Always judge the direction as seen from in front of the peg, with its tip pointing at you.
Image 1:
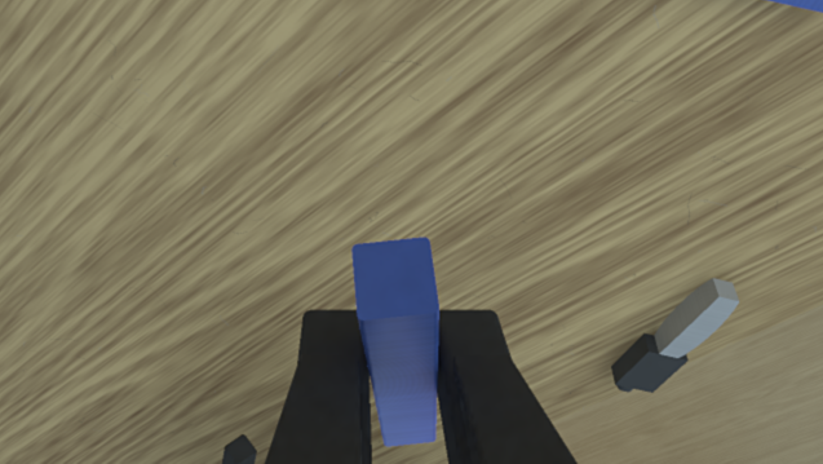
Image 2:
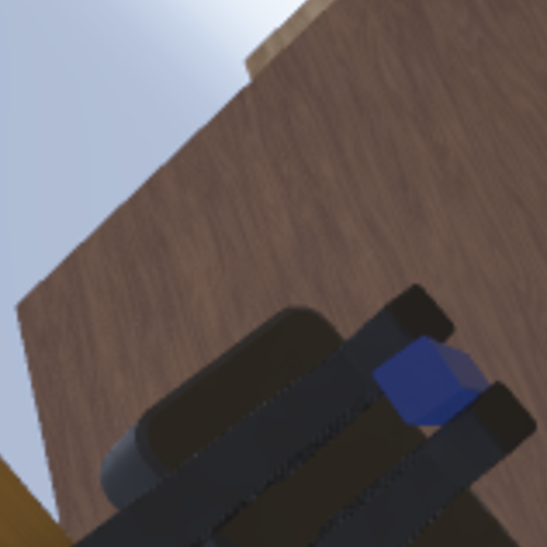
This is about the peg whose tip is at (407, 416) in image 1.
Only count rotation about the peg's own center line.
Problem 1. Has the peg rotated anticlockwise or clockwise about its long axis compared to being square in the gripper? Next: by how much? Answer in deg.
5° clockwise
